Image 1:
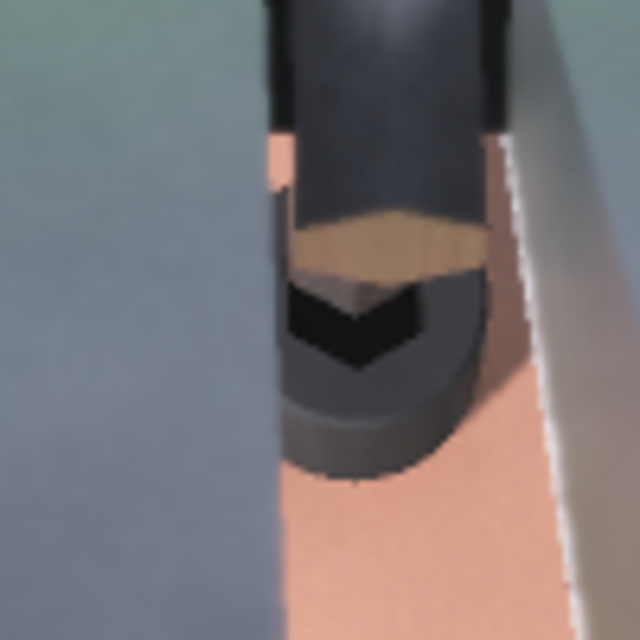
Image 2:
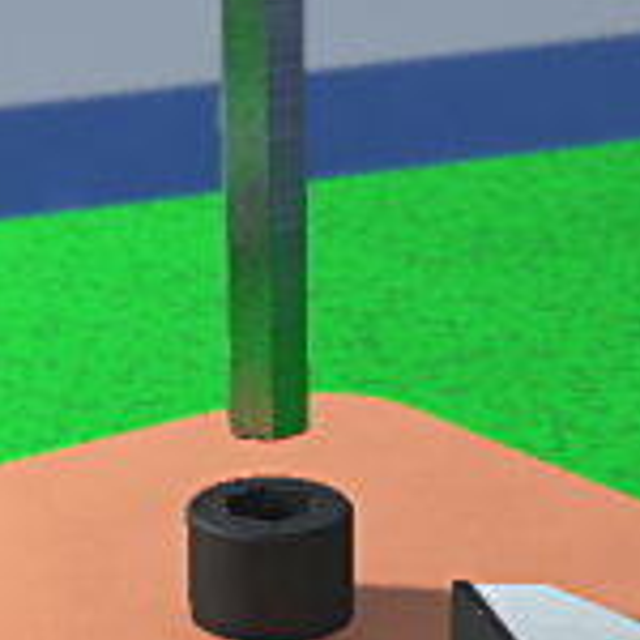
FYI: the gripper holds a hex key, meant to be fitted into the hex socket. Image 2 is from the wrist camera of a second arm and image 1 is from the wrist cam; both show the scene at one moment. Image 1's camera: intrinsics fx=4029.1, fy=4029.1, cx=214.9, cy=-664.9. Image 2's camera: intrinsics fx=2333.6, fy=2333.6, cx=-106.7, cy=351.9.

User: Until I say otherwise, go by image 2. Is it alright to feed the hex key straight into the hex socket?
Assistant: Yes. It's lined up and straight, so slide it straight in.
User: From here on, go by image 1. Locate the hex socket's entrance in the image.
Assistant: x=355, y=293
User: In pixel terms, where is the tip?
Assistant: x=353, y=248
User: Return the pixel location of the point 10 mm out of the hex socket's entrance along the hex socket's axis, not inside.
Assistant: x=359, y=228
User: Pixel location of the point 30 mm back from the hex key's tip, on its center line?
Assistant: x=361, y=20
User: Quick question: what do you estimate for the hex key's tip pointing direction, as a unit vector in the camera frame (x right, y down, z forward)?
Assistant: [0.02, 0.53, 0.85]
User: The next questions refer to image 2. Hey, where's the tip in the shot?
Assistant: x=267, y=429
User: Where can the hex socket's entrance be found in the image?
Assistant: x=269, y=504
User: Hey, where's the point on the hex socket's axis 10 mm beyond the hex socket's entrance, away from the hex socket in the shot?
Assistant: x=267, y=393
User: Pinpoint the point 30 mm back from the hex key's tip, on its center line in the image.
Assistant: x=261, y=78
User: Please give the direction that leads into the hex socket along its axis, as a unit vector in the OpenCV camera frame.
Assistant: [0.06, 0.95, 0.31]
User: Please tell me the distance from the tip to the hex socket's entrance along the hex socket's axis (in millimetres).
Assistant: 7 mm
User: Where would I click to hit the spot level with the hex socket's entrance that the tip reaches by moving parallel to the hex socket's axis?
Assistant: x=269, y=503
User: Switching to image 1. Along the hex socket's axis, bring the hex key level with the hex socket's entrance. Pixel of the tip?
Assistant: x=351, y=291
